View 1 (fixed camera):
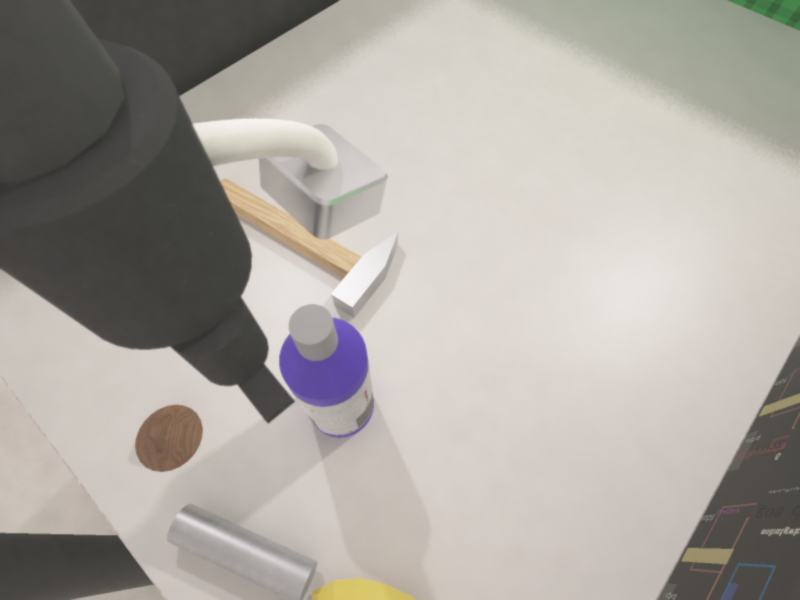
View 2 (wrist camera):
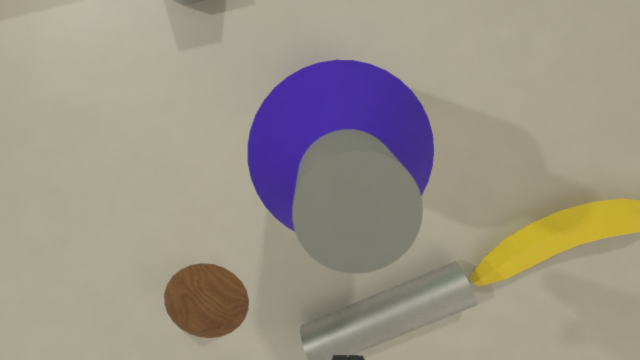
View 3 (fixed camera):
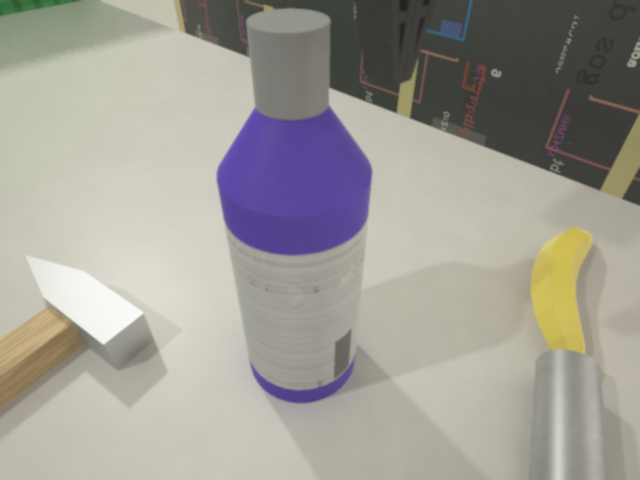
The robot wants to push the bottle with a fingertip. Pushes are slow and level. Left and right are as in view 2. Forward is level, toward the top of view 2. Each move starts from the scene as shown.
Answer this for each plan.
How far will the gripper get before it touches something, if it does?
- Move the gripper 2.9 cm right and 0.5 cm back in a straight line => All the way
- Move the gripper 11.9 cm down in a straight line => About 9.2 cm
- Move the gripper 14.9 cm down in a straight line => About 9.2 cm
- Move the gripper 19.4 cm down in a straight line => About 9.3 cm
